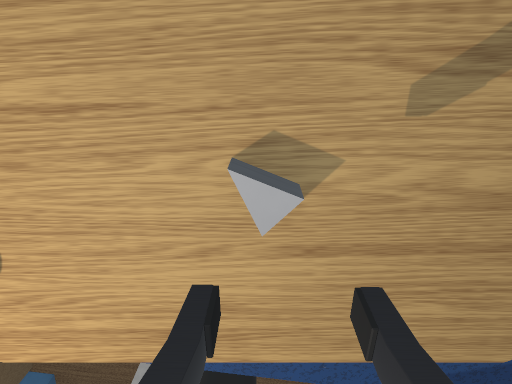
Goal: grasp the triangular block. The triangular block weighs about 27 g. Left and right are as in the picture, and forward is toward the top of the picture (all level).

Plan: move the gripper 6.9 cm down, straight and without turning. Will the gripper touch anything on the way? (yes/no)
no

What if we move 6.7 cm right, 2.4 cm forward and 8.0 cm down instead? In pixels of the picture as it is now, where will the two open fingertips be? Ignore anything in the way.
(336, 185) and (424, 185)

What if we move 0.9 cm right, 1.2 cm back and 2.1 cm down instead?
(243, 288) and (354, 290)
